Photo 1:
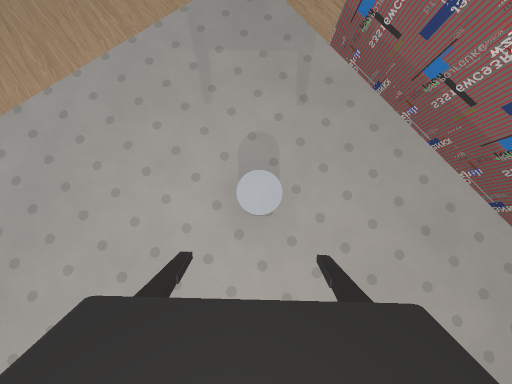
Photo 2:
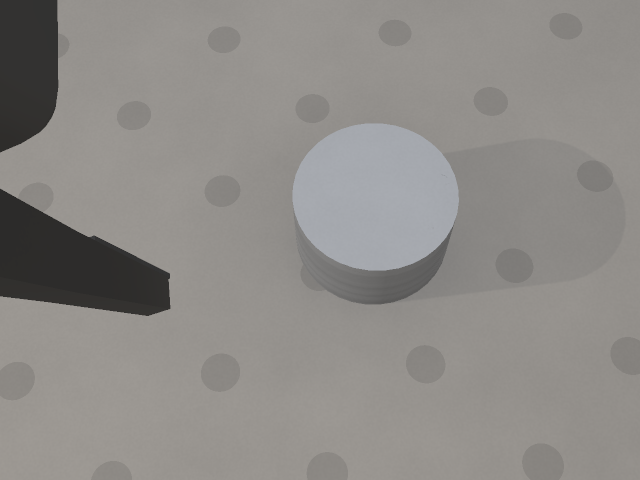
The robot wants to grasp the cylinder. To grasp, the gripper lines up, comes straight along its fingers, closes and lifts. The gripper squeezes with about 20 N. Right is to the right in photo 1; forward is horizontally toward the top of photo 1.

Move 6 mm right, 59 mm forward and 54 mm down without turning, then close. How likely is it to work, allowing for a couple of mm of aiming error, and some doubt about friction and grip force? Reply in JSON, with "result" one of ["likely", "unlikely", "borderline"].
{"result": "likely"}

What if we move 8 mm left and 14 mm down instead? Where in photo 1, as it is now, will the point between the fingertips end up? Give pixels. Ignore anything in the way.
(243, 252)

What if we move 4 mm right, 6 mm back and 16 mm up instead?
(262, 272)

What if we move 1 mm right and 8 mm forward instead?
(255, 243)

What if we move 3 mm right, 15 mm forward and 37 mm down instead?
(258, 230)

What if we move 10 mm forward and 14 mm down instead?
(254, 238)

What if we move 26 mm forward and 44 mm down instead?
(254, 217)

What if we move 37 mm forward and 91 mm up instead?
(254, 144)

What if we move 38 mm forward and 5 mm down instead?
(254, 200)
